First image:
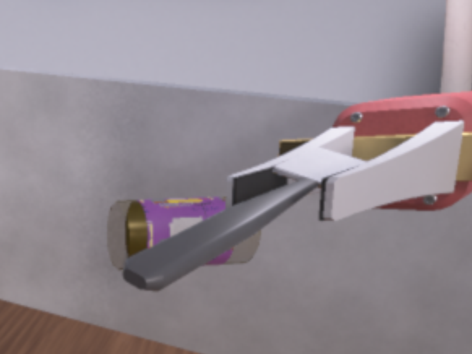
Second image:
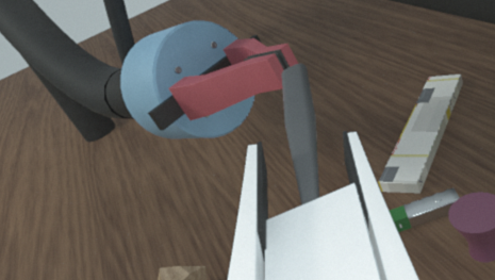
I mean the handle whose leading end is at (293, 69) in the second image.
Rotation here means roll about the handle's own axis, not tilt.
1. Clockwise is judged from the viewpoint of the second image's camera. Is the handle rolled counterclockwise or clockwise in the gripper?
Counterclockwise
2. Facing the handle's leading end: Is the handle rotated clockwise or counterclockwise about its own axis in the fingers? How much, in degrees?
Clockwise, 19°
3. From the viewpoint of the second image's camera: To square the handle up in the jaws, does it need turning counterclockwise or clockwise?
Clockwise
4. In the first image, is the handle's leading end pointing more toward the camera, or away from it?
Toward
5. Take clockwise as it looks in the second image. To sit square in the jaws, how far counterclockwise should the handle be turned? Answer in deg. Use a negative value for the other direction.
-19
